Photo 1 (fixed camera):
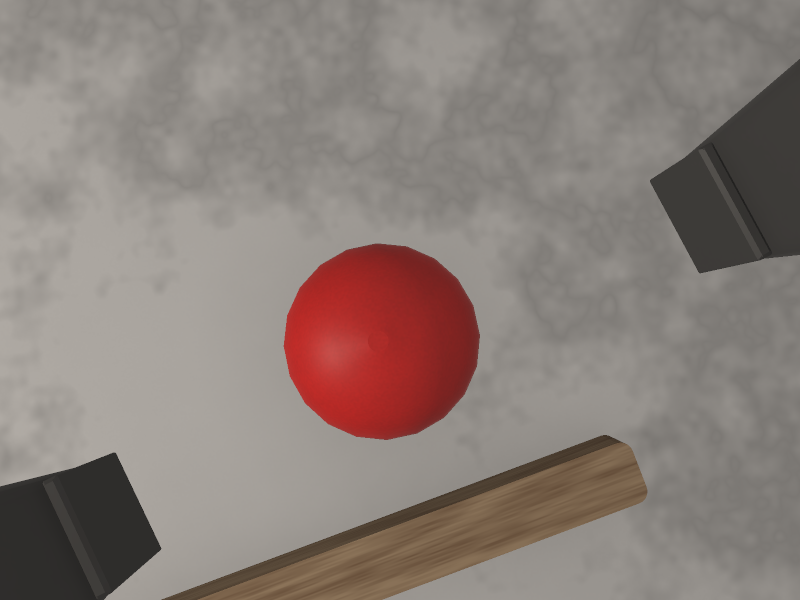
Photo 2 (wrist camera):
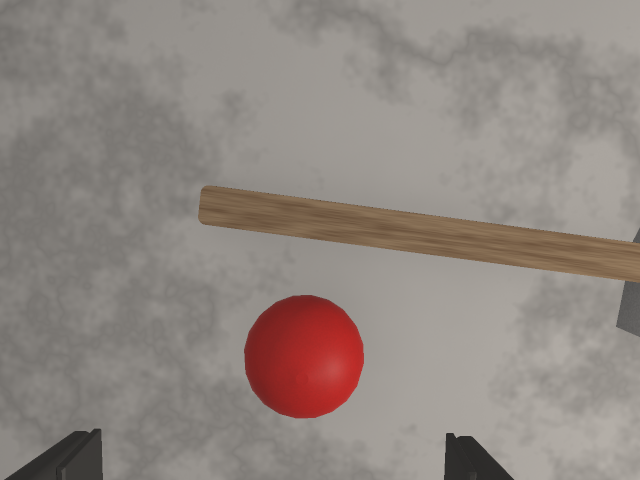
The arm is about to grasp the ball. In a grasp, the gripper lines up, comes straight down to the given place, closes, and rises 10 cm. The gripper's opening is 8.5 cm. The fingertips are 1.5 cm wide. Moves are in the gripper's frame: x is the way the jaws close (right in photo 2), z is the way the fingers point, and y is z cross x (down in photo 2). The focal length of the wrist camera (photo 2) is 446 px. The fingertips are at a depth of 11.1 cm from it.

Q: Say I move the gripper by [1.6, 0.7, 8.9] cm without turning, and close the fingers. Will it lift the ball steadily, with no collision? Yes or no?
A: Yes
